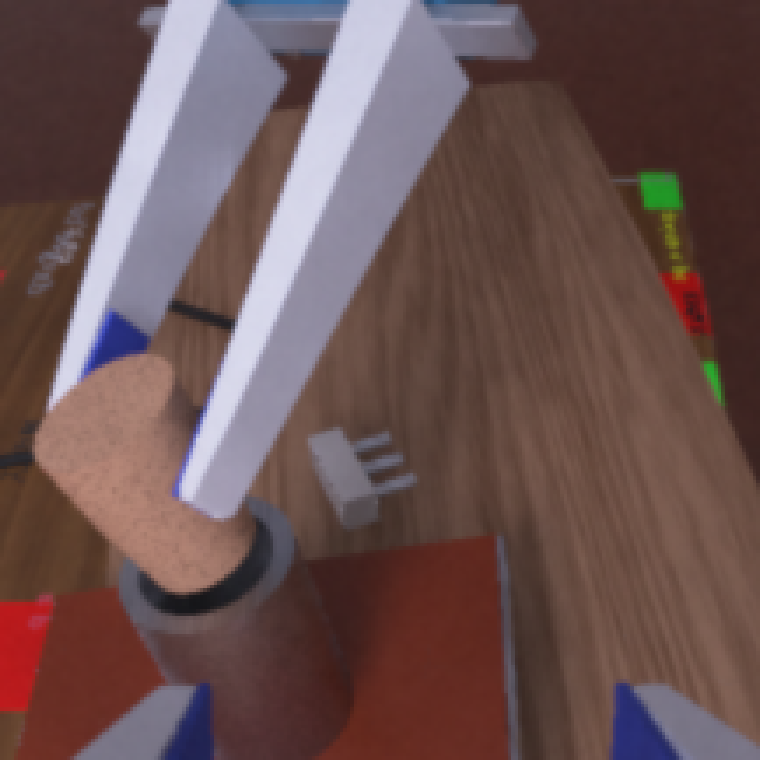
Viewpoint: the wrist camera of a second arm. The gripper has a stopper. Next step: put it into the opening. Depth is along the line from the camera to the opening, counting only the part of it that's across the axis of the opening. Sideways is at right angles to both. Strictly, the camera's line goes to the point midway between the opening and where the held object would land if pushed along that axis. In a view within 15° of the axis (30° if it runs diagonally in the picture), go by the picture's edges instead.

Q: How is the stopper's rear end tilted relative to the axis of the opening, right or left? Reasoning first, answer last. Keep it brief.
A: Leading end at [203, 546]
30 mm back along its center line: [139, 461]
If it were straight, that would be at [160, 454]
The difference has a component of 22.1 px left
At about 4.52 px/mm, that's 22.1 / 4.52 = 4.9 mm
Its rear end leans asin(4.9 / 30) = 9° that way, so its leading end points right
Answer: Left
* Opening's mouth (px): [204, 561]
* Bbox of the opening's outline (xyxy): [138, 509, 273, 616]
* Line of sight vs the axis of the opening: 48°
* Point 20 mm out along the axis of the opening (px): [176, 502]
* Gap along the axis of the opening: 3.7 mm
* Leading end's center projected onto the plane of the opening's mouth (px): [208, 557]
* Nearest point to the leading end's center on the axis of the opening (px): [199, 550]
